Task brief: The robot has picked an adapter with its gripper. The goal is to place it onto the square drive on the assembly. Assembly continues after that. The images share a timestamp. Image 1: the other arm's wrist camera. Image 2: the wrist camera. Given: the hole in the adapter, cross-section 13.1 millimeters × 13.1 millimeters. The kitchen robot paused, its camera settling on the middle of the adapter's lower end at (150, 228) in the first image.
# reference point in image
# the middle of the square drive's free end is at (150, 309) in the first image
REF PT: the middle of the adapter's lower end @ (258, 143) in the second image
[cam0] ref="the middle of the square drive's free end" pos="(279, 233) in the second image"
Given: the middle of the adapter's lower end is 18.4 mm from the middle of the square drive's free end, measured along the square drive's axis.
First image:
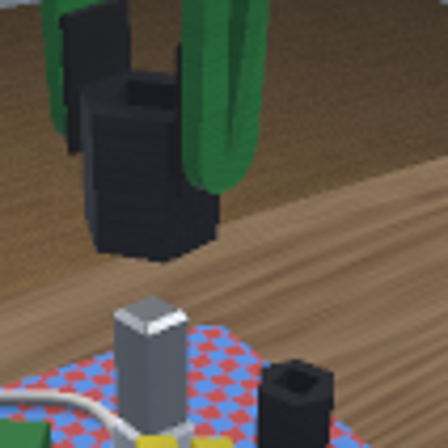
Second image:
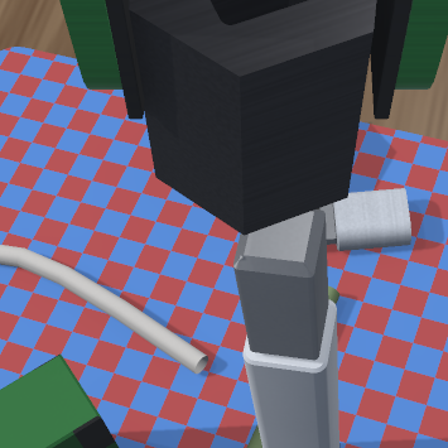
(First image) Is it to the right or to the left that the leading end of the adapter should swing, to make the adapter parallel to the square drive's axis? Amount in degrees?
1° right

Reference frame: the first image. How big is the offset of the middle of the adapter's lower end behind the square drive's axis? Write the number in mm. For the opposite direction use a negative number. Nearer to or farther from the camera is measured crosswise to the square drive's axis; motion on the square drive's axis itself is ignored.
3.0

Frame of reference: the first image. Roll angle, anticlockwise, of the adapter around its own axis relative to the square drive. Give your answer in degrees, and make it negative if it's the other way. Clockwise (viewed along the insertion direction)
34

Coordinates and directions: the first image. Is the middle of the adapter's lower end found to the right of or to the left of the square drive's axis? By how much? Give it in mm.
0.3 mm right

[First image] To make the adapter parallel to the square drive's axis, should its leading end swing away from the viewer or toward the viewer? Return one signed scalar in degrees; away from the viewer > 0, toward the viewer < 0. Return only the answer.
-6

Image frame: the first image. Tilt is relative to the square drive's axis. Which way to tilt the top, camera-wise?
Away from the camera.
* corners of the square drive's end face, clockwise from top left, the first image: (117, 308), (154, 293), (183, 311), (146, 326)
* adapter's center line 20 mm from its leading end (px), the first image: (149, 145)
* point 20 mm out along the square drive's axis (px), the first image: (148, 227)
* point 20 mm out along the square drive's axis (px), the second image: (269, 149)
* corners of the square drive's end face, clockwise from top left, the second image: (252, 202), (318, 209), (307, 265), (239, 257)
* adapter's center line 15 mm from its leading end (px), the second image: (258, 69)
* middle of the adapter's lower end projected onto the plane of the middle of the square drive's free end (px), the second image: (268, 220)
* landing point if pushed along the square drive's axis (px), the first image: (152, 303)
